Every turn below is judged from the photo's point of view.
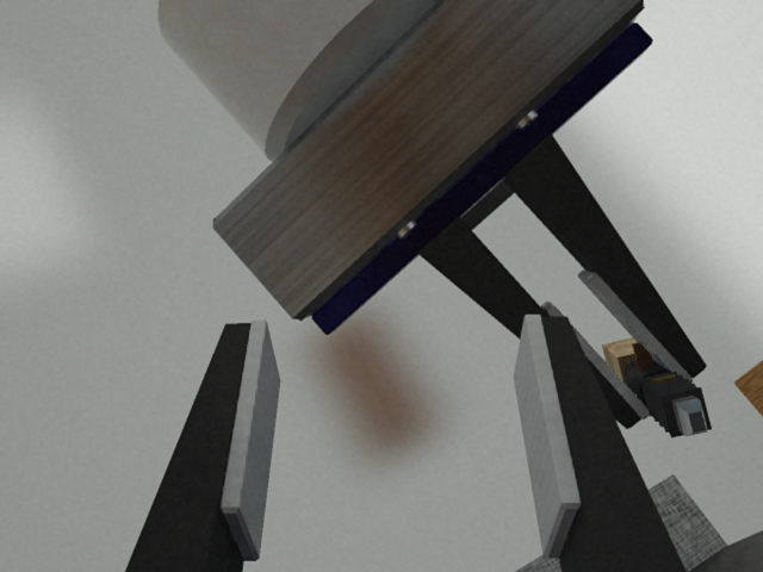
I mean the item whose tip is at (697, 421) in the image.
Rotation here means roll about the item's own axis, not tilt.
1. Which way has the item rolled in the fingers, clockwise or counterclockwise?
Clockwise
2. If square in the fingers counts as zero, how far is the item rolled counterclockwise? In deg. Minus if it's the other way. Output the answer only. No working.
-27
